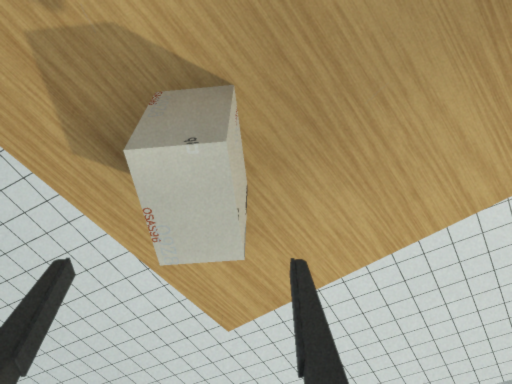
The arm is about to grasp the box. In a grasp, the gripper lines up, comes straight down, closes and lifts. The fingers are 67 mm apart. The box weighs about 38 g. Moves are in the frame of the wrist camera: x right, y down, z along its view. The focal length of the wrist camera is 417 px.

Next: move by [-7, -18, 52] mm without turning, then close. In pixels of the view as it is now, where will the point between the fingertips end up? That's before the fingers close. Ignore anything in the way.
[186, 202]

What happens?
It's held firmly, and lifts cleanly.

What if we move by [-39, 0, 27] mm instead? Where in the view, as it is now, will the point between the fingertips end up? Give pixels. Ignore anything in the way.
[89, 253]

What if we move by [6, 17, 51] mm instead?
[217, 284]

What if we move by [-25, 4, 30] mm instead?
[129, 261]

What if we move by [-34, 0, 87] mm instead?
[145, 236]
